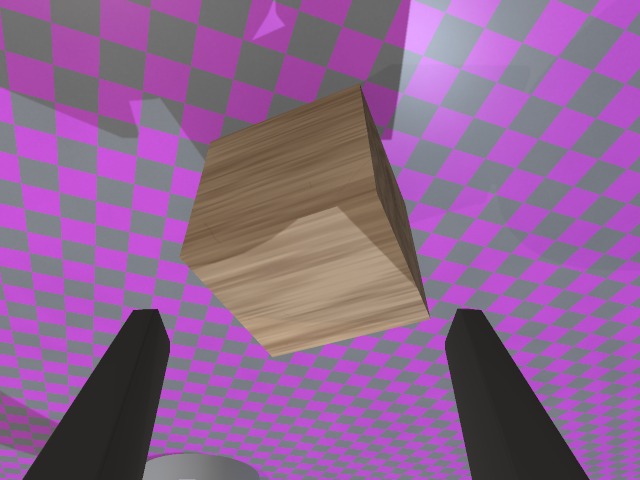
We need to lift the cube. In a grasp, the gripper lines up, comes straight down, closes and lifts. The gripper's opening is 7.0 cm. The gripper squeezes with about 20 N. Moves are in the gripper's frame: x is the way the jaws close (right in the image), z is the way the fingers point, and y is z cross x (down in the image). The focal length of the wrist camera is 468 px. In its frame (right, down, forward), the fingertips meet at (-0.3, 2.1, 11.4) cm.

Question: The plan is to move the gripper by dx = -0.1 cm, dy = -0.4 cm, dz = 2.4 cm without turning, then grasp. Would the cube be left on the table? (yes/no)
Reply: no

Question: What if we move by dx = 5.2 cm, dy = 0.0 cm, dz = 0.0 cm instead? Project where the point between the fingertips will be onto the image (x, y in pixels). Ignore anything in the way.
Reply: (520, 325)

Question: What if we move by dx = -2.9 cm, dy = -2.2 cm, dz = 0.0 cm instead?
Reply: (172, 264)

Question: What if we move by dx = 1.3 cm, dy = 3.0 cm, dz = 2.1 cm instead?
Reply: (347, 324)
